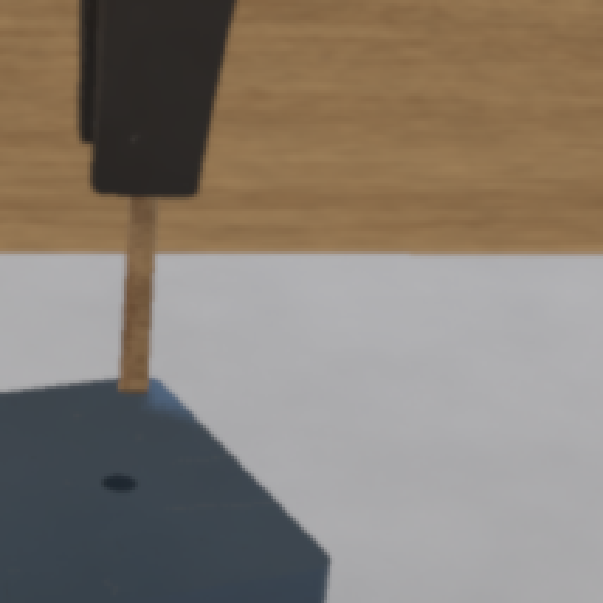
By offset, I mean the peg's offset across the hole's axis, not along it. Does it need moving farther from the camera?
No.

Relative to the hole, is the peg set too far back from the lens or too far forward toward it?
Too far back from the lens, 8.1 mm.

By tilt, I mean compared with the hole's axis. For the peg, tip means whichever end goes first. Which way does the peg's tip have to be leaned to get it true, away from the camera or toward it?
Away

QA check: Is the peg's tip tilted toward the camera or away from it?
The tip is tilted 33° toward the camera.

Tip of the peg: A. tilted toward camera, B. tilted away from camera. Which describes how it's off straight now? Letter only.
A

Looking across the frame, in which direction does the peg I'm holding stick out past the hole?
To the right.
